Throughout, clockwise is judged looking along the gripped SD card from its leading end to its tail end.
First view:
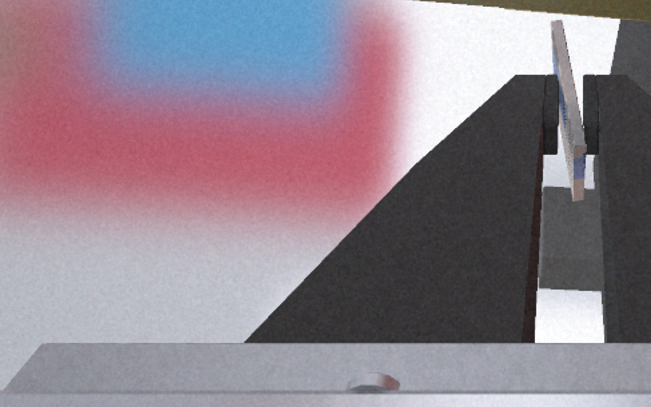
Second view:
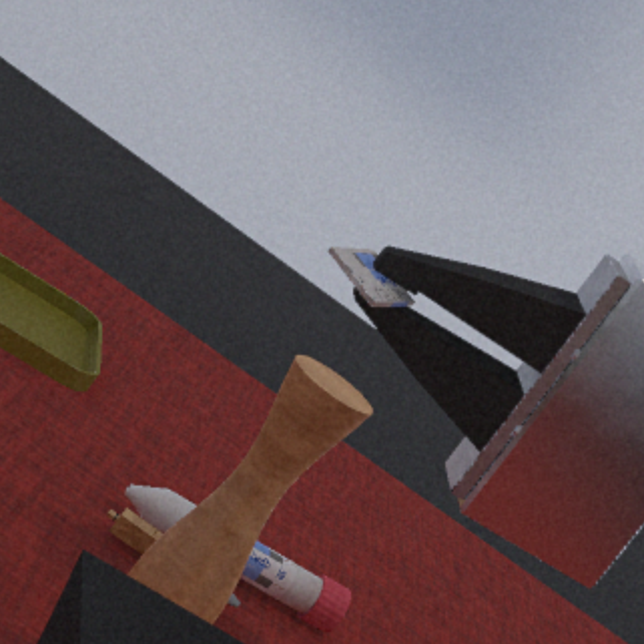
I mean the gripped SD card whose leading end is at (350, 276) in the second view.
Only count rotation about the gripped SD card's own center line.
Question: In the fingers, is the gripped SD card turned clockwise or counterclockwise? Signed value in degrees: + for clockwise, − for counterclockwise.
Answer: 10
